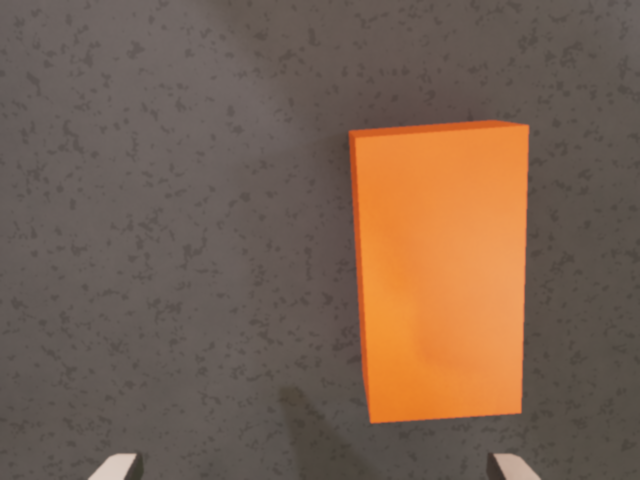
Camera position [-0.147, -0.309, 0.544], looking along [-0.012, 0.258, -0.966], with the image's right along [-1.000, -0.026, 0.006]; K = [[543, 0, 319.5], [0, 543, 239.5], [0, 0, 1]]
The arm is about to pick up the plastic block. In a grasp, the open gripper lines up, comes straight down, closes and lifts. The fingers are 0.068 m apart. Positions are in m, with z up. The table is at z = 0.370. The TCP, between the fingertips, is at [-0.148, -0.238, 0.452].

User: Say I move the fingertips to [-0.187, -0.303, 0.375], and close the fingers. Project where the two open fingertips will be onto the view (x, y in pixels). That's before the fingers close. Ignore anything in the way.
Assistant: [337, 118] and [560, 120]

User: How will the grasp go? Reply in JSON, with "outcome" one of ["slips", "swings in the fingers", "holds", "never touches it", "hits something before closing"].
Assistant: {"outcome": "slips"}

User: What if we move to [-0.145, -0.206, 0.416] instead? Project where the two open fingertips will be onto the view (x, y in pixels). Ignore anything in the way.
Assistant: [180, 476] and [425, 476]

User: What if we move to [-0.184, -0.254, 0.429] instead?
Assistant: [324, 345] and [618, 345]

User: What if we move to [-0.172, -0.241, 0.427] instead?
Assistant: [275, 386] and [556, 386]

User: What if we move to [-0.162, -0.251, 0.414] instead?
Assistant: [241, 325] and [502, 326]

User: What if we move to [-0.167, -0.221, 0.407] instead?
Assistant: [260, 414] and [497, 414]
